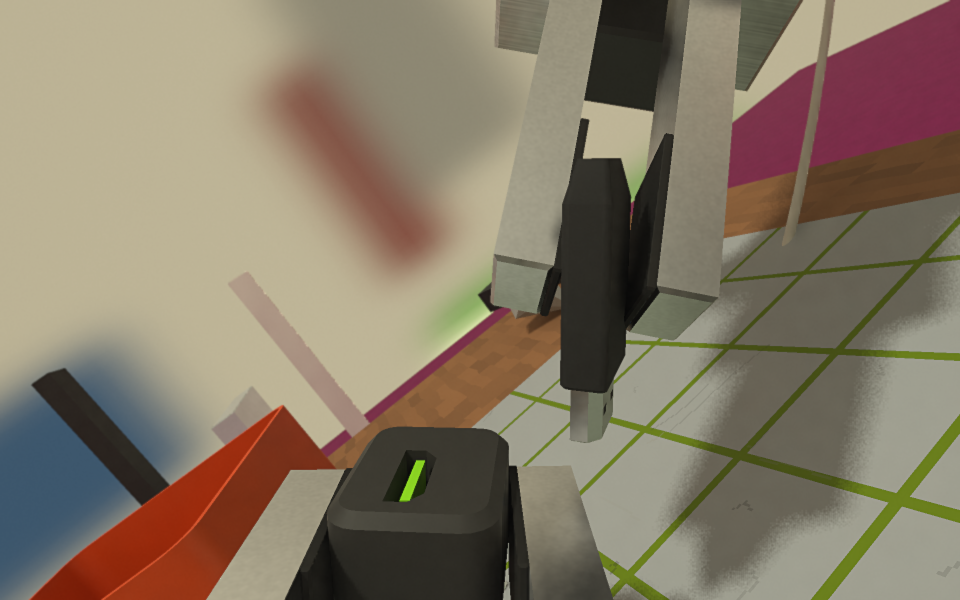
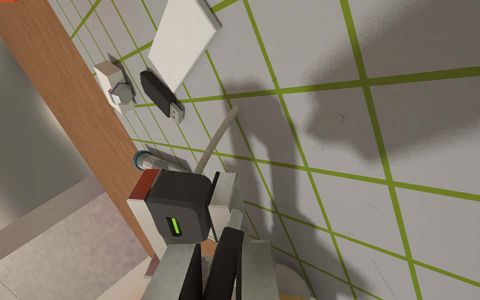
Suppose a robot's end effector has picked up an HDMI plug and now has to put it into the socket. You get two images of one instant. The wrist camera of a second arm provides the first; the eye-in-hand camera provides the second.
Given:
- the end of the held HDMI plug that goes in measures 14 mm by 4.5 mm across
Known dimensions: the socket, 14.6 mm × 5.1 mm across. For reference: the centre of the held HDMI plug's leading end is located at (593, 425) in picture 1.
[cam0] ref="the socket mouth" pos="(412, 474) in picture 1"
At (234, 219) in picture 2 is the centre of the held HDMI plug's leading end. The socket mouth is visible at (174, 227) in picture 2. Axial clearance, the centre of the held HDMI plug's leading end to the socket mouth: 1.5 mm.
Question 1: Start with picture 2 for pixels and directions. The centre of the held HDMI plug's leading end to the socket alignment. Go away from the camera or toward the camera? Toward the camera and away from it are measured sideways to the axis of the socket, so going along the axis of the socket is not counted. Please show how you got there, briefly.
Picture 2: tip at (234, 219), socket at (174, 227)
Picture 1: tip at (593, 425), socket at (412, 474)
Let g be the gap along the axis, d the offset away from picture 2's camera, and s the offset to the right in picture 2
s ≈ 21.3 mm
In picture 2 it looks -9.7 mm out along the axis: 0.88 g + 0.47 d - 0.04 s = -9.7
In picture 1 it looks 5.3 mm out along the axis: 0.88 g - 0.41 d - 0.23 s = 5.3
Solving: g = 1.5 mm, d = -21.6 mm
Answer: Away
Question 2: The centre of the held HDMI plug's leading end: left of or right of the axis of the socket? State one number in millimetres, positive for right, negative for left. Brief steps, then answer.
Tip at (234, 219), socket at (174, 227)
Gap along the axis ≈ 1.5 mm
Pushed straight in, it lands at (235, 216)
Its miss has a component of 53.8 px right
Scale that way ≈ 2.52 px/mm
Offset = 53.8 / 2.52 = 21.3 mm
Answer: 21.3
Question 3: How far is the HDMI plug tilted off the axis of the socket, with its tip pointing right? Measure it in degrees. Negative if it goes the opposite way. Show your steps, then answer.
Tip at (234, 219)
20 mm back along its center line: (222, 271)
If it were straight, that would be at (222, 271)
The difference has a component of 0.0 px left
At about 3.07 px/mm, that's 0.0 / 3.07 = 0.0 mm
Its tail end leans asin(0.0 / 20) = 0° that way
Answer: 0
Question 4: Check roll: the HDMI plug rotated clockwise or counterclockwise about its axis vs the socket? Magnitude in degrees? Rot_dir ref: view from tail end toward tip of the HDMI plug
Clockwise, 16 deg
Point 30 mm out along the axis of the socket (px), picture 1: (403, 265)
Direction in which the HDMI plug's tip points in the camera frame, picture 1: [0.01, 0.97, 0.22]
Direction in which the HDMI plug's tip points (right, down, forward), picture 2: [0.18, -0.68, 0.71]
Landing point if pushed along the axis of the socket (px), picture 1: (593, 433)
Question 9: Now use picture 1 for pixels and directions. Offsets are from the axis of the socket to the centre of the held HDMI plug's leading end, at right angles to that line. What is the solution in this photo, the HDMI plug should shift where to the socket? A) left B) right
A
